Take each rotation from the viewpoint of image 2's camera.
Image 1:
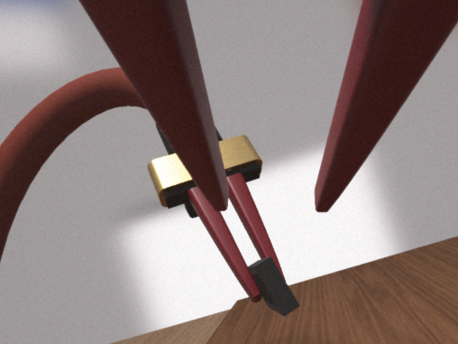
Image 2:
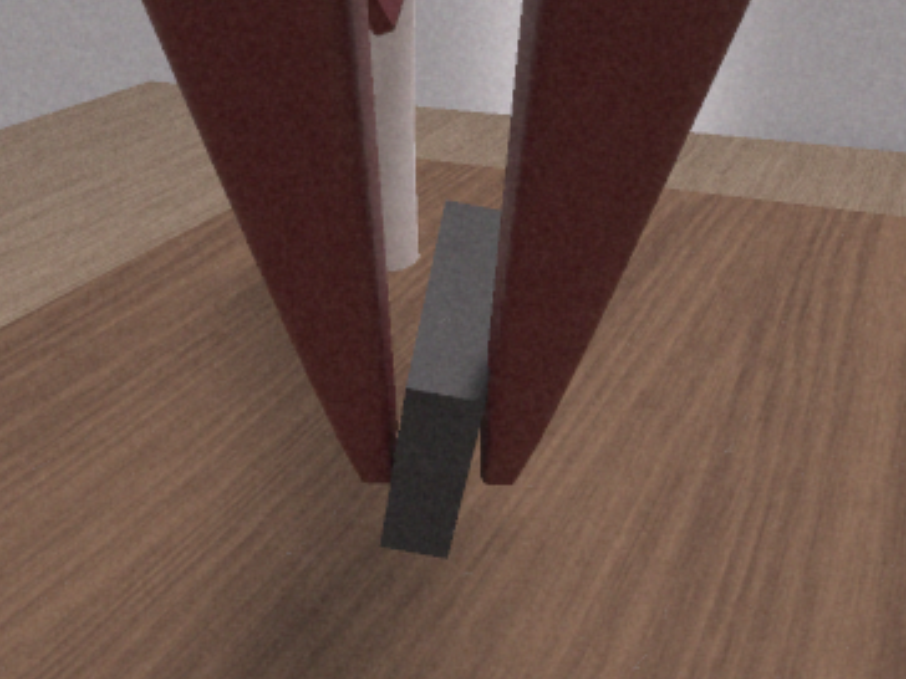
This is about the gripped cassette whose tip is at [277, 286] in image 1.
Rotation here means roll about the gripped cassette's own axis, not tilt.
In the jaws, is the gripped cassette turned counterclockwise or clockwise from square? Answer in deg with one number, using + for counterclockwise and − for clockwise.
-8
